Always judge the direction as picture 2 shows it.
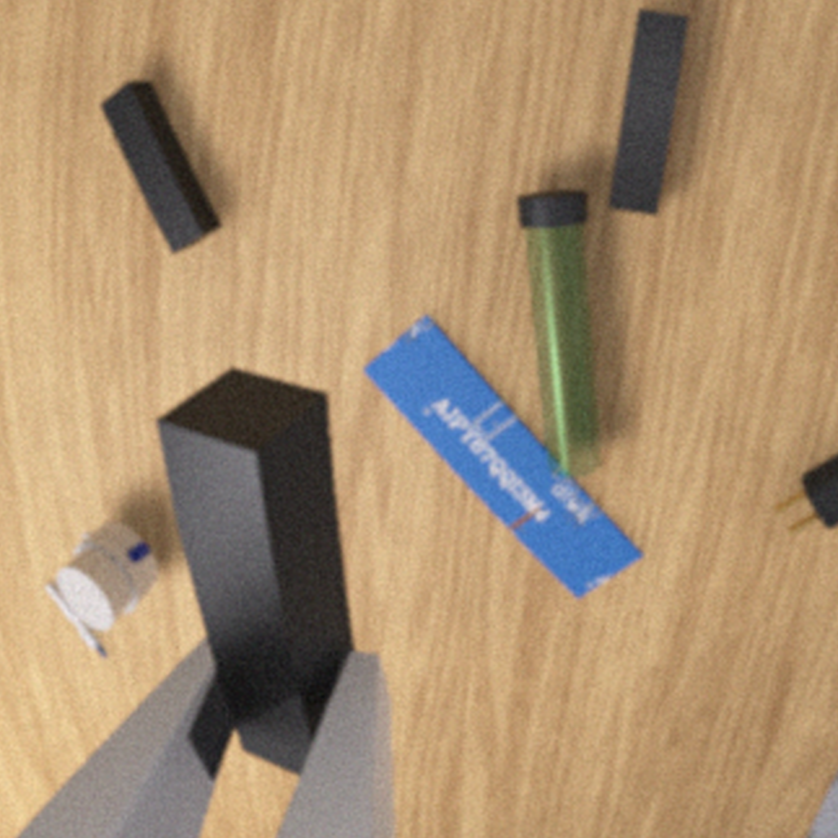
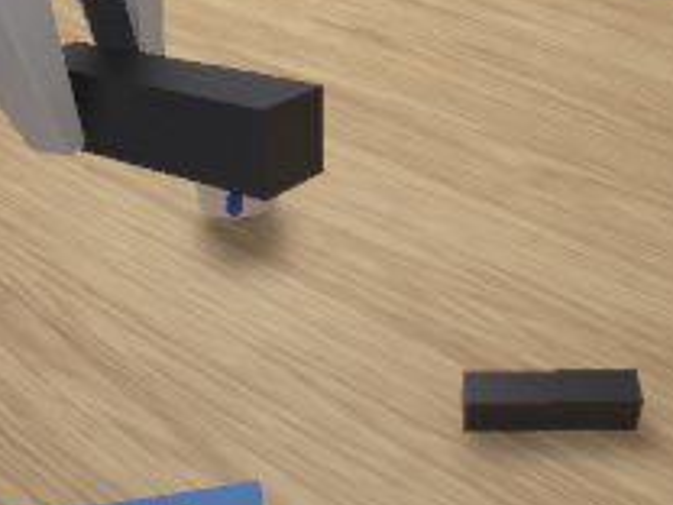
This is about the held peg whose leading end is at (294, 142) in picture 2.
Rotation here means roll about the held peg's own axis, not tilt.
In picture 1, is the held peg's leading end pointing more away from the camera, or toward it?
toward
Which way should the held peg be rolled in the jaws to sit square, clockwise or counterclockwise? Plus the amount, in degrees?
counterclockwise, 14 degrees
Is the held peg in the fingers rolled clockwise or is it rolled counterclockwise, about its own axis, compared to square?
clockwise
